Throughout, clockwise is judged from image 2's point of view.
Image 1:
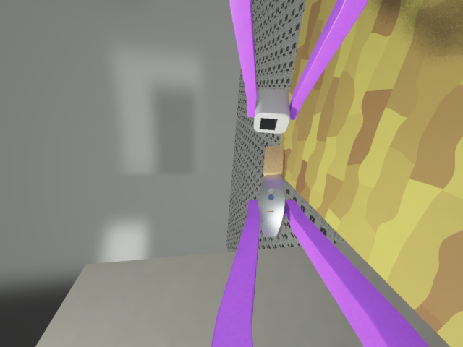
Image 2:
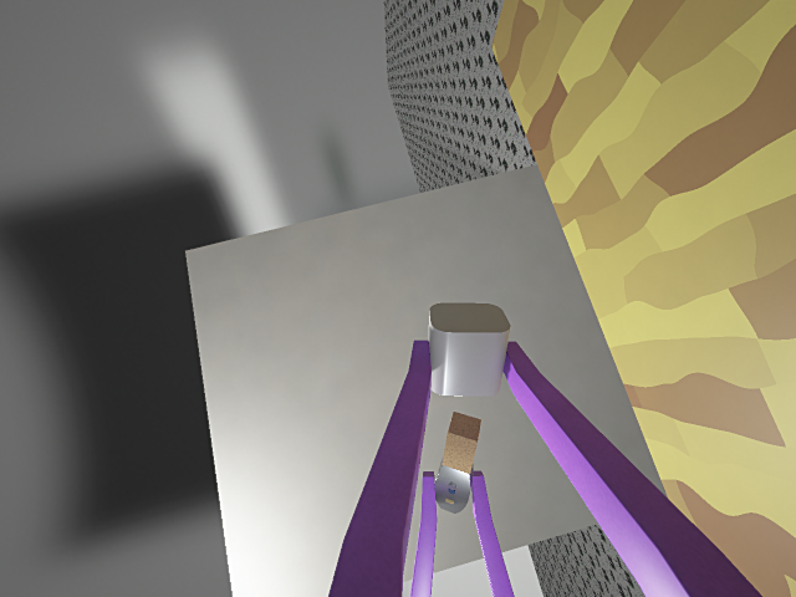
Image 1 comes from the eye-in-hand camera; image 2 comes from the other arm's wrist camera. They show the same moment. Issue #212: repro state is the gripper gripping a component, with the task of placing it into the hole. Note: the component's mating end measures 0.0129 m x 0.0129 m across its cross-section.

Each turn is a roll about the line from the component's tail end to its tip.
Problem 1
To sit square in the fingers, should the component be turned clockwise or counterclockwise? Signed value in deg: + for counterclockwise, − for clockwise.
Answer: 17
